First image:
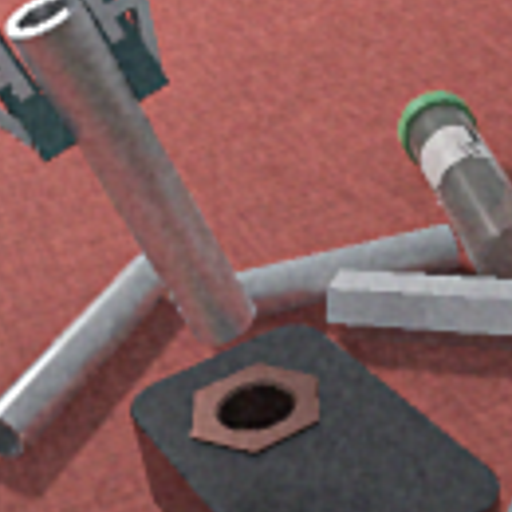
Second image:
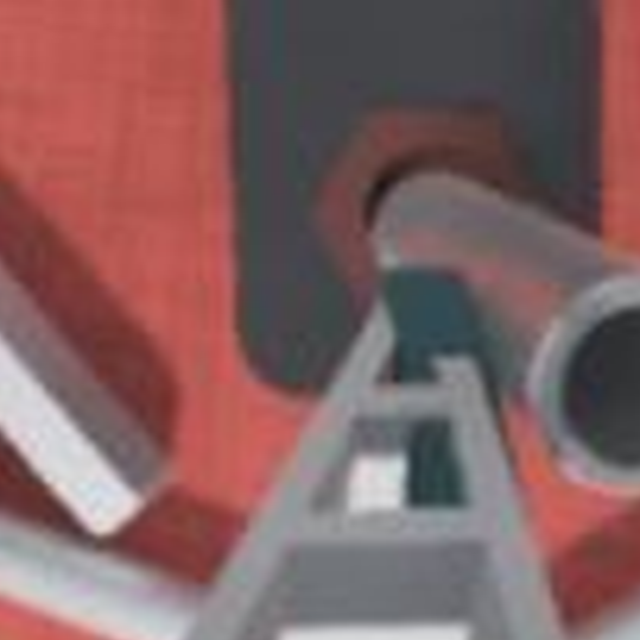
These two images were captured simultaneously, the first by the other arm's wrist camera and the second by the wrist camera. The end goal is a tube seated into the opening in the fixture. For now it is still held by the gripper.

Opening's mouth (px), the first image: (255, 405)
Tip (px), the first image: (224, 321)
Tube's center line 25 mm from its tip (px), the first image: (170, 230)
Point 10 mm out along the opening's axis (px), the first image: (248, 367)
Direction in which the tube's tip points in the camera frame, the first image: [0.32, 0.74, 0.59]
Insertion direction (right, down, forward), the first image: [0.09, 0.87, 0.49]
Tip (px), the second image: (434, 232)
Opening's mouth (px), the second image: (429, 214)
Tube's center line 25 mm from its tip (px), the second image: (479, 265)
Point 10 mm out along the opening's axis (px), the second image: (419, 223)
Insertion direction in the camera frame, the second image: [0.28, -0.16, 0.95]
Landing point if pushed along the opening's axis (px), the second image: (456, 209)
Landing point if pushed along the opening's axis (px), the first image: (243, 413)
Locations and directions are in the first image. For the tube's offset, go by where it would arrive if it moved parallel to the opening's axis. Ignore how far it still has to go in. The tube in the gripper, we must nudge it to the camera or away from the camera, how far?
Away from the camera, 1.9 mm.
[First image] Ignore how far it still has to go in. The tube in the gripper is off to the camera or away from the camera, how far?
To the camera, 1.9 mm.
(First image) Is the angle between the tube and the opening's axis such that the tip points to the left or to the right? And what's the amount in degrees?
Right, 15.2°
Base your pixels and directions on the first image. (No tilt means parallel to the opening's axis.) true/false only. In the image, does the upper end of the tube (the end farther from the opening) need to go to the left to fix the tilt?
false
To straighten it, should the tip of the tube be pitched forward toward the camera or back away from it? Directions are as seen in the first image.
The tip should be pitched forward toward the camera.
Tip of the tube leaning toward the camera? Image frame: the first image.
No
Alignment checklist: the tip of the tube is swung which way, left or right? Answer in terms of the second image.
left
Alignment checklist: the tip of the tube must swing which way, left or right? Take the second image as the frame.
right
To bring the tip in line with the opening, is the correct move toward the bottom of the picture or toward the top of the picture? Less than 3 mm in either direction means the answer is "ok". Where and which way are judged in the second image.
ok
